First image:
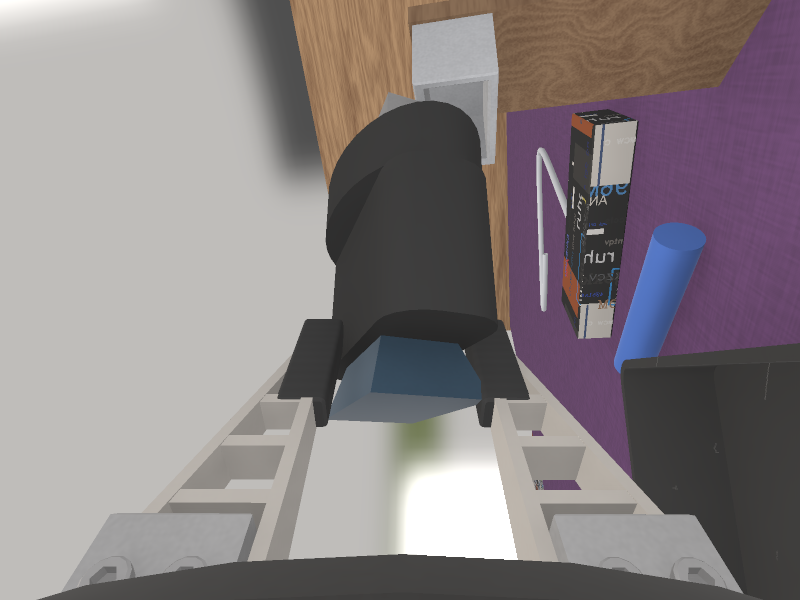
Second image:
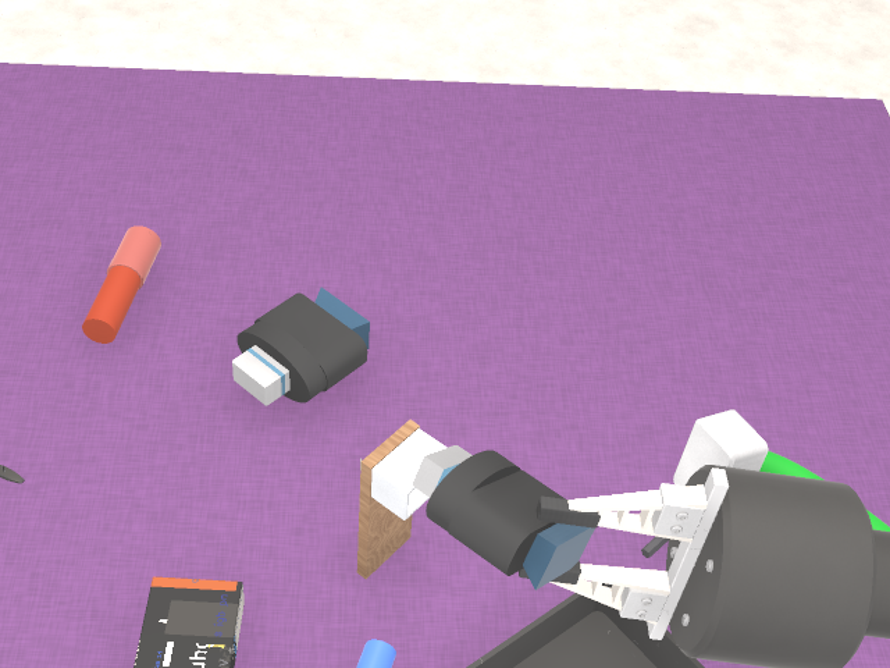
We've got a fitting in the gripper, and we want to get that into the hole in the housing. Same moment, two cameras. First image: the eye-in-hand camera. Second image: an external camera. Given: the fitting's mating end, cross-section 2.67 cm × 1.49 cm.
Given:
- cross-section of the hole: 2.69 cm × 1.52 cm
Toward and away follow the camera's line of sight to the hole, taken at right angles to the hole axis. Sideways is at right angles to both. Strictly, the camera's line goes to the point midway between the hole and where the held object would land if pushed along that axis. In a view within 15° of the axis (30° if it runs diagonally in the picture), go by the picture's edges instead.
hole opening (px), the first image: [458, 129]
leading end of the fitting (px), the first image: [399, 136]
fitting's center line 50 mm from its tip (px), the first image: [397, 311]
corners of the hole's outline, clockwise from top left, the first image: [423, 91], [488, 82], [487, 160], [434, 165]
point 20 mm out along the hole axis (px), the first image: [461, 192]
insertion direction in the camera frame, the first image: [0.00, -0.93, 0.38]
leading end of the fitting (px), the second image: [433, 464]
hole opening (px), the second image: [429, 486]
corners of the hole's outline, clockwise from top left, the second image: [410, 493], [449, 458], [447, 479], [408, 514]
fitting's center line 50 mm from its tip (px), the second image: [525, 527]
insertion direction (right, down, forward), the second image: [-0.77, -0.49, 0.41]
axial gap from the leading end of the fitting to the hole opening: 0.7 mm
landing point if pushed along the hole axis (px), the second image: [432, 463]
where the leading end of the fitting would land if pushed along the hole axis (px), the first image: [399, 134]
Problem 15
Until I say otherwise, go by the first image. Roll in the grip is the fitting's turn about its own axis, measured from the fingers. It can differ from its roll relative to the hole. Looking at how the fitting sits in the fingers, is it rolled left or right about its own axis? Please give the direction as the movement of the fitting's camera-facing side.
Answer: right
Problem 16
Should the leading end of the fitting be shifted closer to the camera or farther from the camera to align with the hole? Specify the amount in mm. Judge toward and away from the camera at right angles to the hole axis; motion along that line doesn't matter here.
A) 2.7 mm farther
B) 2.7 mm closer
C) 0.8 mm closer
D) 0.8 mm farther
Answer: C
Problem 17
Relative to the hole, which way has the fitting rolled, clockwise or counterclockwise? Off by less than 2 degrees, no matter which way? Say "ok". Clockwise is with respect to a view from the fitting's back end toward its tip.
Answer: clockwise
